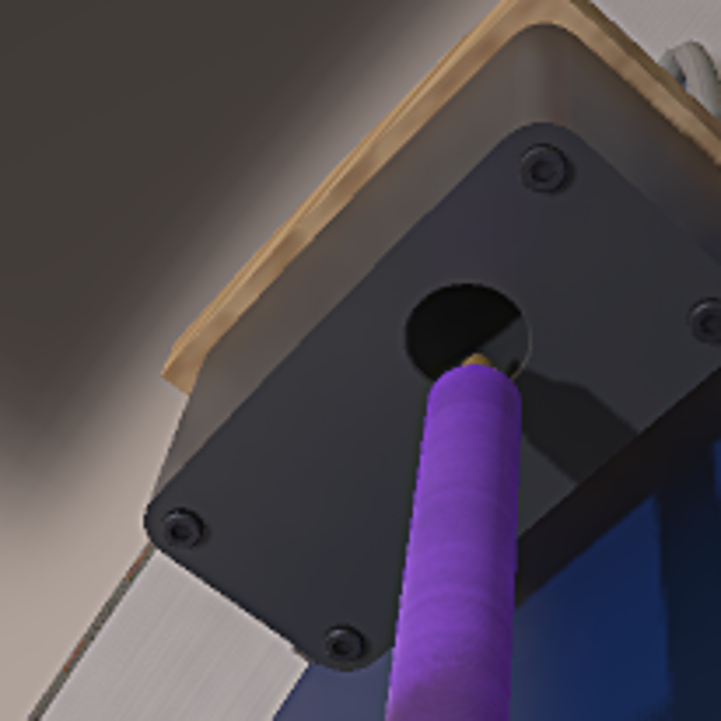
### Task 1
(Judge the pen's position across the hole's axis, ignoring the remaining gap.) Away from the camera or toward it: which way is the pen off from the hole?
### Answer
away

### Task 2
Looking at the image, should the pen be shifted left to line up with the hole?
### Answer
Yes
